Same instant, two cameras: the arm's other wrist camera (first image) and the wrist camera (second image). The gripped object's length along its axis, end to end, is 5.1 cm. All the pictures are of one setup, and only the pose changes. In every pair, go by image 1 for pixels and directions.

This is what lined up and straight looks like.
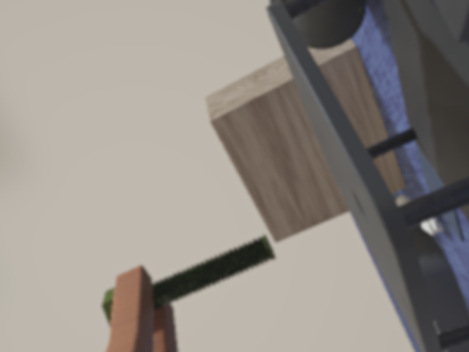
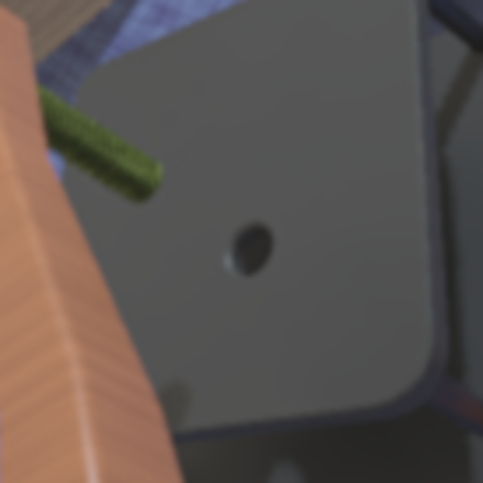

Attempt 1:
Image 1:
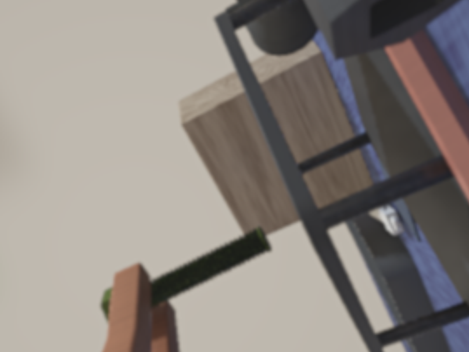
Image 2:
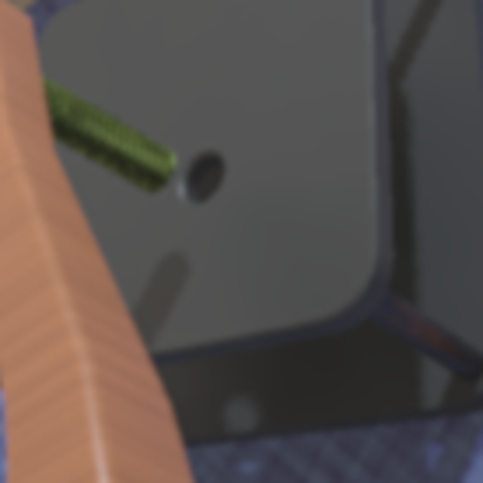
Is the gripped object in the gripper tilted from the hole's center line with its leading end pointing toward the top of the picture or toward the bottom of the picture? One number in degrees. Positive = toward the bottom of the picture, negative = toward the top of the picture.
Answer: -3

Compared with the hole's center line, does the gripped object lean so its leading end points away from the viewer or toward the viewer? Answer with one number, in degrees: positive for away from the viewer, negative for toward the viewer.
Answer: -1

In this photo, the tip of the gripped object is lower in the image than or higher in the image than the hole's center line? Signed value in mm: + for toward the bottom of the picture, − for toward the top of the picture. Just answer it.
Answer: 3

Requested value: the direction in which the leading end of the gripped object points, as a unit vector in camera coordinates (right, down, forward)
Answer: [0.84, -0.44, -0.32]

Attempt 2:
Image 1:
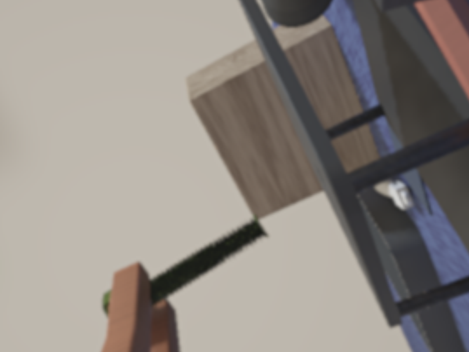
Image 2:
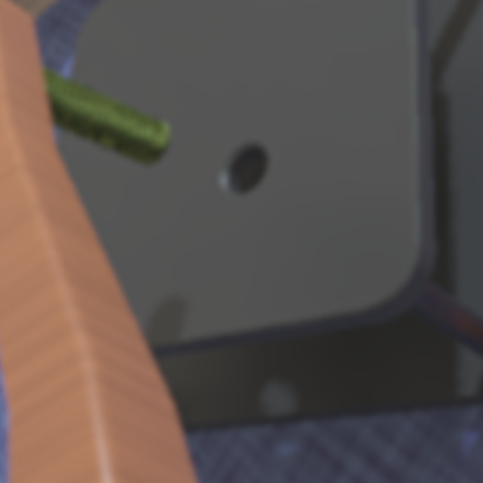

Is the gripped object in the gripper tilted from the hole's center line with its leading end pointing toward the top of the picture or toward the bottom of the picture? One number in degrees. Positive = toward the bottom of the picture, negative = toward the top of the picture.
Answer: -8

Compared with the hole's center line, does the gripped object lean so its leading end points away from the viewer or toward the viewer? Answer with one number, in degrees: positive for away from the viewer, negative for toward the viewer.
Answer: 6

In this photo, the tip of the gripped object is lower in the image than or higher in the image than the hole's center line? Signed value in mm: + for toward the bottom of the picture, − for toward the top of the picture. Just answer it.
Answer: 5

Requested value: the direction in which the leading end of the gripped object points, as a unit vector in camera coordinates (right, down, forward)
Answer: [0.83, -0.52, -0.19]

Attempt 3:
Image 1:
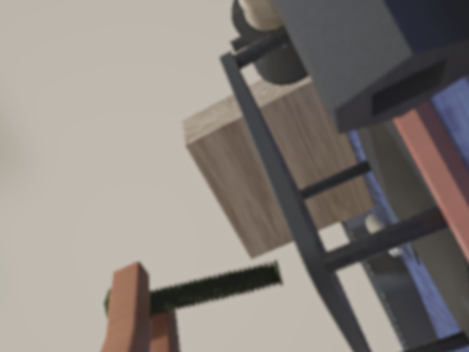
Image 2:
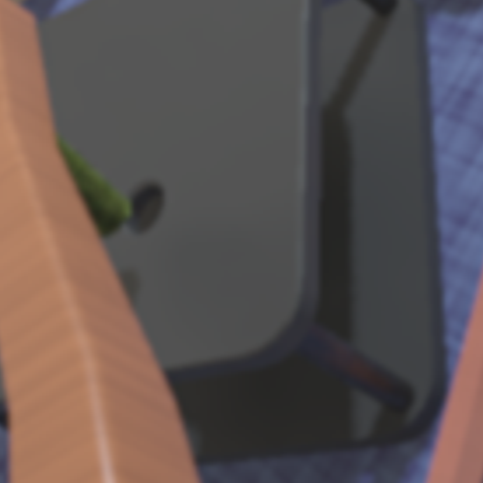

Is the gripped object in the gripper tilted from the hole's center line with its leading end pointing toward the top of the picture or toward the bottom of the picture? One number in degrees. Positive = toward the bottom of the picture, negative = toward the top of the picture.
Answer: 9

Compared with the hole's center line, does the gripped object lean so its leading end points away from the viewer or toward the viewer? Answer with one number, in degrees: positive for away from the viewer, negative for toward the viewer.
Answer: 2

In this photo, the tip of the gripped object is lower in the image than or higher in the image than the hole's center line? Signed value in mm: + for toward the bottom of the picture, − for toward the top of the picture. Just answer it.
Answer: 5

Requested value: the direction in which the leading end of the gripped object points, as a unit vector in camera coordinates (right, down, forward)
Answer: [0.93, -0.25, -0.28]
